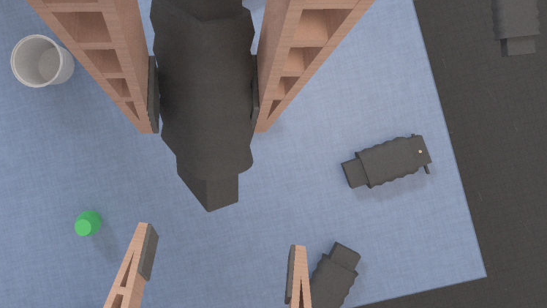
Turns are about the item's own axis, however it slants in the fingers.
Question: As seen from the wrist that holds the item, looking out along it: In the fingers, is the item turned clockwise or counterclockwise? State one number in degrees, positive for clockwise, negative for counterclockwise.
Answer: -26
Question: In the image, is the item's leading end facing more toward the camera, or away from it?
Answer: away
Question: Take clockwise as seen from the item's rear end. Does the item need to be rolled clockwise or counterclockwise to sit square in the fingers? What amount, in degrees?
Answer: clockwise, 26 deg
